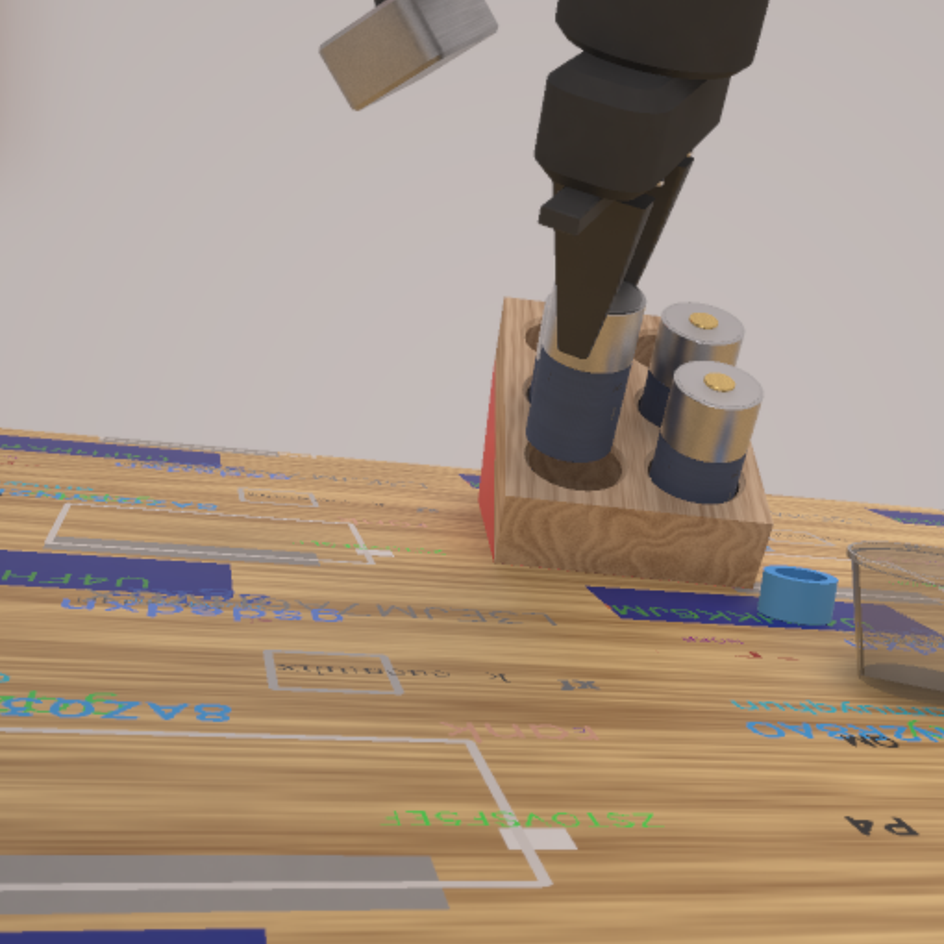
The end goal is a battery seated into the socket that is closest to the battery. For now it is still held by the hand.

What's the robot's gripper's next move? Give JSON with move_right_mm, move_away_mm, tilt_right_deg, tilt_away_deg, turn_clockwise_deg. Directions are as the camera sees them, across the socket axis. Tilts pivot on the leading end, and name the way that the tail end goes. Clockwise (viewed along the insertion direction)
{"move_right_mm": 4.3, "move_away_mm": -6.9, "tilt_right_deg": -1, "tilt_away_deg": -1, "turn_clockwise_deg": 0}
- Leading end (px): [568, 438]
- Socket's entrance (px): [576, 459]
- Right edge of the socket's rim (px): [622, 468]
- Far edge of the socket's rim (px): [581, 434]
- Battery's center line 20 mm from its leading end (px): [578, 392]
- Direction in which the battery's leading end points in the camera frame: [-0.18, 0.80, 0.57]
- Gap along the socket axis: 4.0 mm
